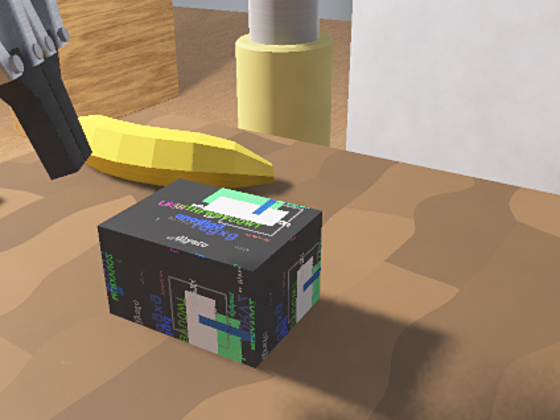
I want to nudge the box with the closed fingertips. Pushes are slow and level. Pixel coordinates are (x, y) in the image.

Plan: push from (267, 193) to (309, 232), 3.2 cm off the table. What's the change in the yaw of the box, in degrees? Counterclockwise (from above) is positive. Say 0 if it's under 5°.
-24
